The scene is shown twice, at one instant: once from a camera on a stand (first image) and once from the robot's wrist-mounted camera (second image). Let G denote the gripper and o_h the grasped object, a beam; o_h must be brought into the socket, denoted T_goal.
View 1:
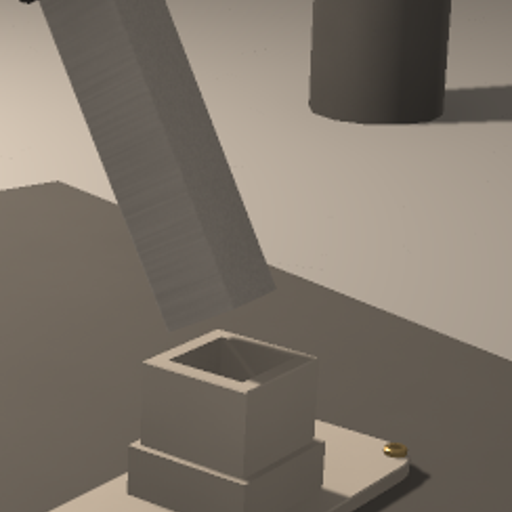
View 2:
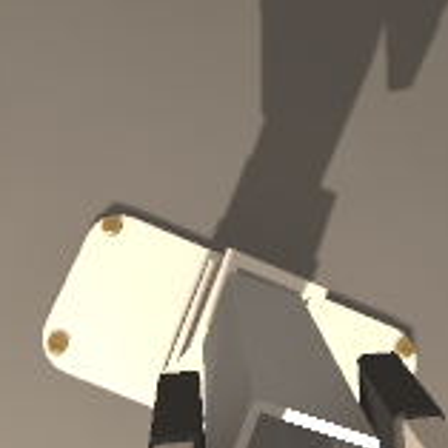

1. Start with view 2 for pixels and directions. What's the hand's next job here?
Swing the beam's tail end 8 degrees right and 27 degrees up in the image, pivoting on its tip. Roll it 4 degrees clockwise, as seen from its tail end. Move the beam 4.3 mm right and 3.9 mm up in the image. Then push it straight in.
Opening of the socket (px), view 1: [231, 358]
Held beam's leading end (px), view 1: [222, 310]
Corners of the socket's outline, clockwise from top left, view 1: [167, 360], [221, 336], [294, 357], [242, 382]
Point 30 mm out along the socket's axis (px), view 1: [237, 232]
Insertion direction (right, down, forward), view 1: [-0.01, 0.92, 0.38]
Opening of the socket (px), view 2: [261, 317]
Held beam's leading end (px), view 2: [253, 322]
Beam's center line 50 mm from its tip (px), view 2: [269, 385]
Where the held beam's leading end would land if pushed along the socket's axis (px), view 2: [244, 331]
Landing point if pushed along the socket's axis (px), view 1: [220, 350]

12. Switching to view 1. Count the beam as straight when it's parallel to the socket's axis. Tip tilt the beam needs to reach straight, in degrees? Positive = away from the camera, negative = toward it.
+16°

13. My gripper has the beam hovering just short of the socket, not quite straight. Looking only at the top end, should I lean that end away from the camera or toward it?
Toward the camera.

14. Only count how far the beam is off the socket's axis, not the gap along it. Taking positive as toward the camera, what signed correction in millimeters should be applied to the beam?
+5.2 mm

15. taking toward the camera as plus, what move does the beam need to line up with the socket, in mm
+5.2 mm
